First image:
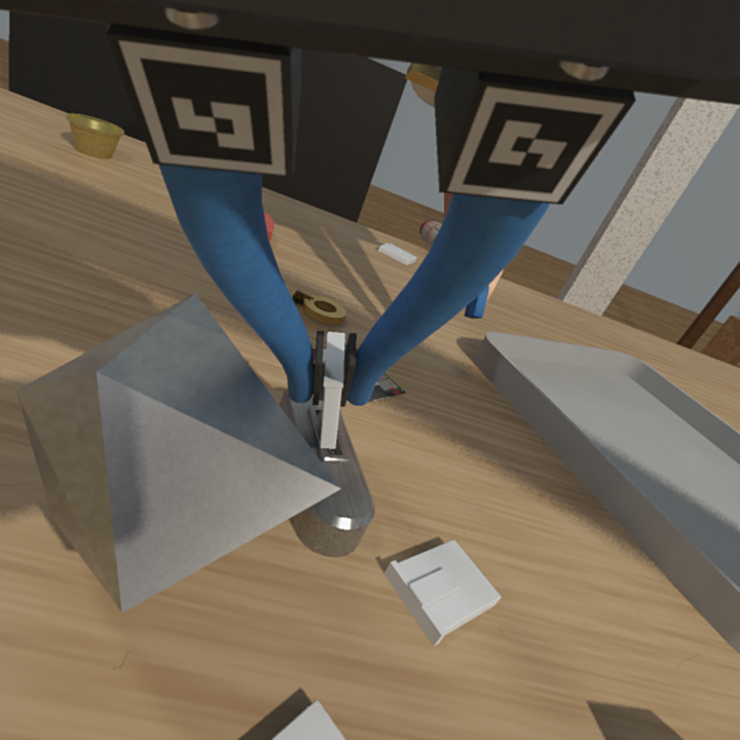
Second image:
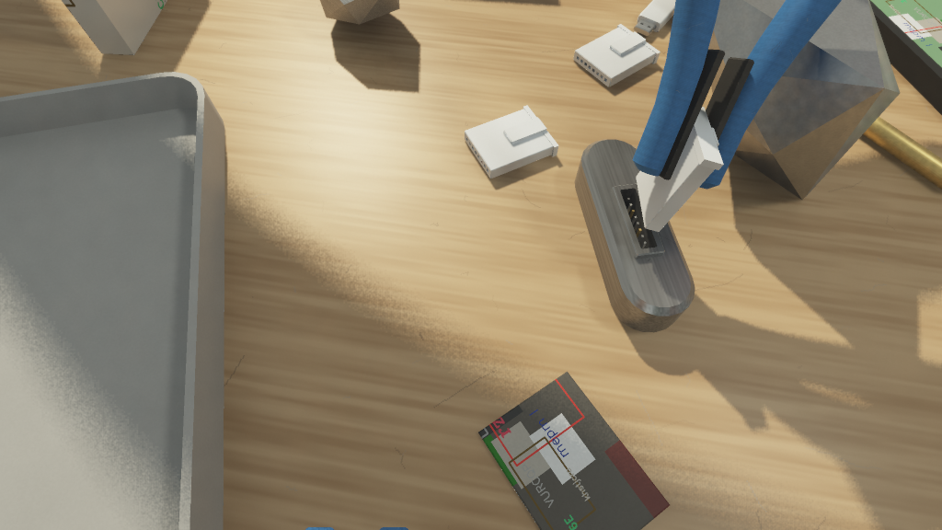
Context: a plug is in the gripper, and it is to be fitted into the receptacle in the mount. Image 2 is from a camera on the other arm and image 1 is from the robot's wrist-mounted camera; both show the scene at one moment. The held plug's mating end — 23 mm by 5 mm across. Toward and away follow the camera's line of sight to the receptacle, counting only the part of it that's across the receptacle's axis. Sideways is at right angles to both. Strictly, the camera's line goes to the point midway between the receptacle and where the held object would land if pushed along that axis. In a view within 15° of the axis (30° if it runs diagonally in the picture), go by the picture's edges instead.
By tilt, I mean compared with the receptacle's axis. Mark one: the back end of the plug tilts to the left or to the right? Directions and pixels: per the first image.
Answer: left

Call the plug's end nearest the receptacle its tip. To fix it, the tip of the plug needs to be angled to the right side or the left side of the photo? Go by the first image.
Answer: It needs to be angled to the left side.

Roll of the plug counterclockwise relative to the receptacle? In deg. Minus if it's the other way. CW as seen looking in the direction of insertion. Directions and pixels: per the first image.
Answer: -14

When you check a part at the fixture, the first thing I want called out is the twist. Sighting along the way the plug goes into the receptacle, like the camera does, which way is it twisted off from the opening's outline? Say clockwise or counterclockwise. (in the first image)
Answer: clockwise

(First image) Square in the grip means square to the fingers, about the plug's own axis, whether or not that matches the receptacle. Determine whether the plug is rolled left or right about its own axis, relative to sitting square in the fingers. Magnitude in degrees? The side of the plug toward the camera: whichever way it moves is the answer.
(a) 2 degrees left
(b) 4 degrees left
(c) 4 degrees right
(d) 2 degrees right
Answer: a

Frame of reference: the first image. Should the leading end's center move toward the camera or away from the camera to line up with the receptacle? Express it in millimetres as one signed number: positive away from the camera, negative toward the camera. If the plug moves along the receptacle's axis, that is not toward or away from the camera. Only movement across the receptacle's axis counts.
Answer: +2.2

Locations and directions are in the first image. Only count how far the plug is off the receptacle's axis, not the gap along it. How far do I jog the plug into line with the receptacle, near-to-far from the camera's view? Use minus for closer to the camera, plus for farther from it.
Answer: +2.2 mm

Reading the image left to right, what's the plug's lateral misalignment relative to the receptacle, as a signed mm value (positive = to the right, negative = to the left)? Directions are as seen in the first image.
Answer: -0.9 mm

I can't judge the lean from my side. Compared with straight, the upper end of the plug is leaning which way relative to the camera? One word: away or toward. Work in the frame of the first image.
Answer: toward

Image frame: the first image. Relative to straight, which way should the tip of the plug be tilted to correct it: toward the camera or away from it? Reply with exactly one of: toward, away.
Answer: toward
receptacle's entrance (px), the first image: [328, 431]
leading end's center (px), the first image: [329, 423]
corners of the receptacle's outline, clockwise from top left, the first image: [314, 409], [328, 411], [343, 455], [328, 454]
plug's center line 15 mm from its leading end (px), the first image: [331, 390]
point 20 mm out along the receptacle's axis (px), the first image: [347, 386]
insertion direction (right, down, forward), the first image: [-0.35, 0.81, 0.47]
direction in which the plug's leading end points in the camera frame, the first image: [-0.12, 0.77, 0.63]
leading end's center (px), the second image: [646, 203]
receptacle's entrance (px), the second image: [638, 217]
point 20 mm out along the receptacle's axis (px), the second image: [658, 177]
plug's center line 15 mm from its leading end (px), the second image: [674, 169]
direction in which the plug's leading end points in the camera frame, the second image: [-0.26, 0.57, 0.78]
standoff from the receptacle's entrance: 5.0 mm
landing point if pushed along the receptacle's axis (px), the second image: [642, 212]
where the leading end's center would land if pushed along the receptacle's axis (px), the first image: [324, 434]
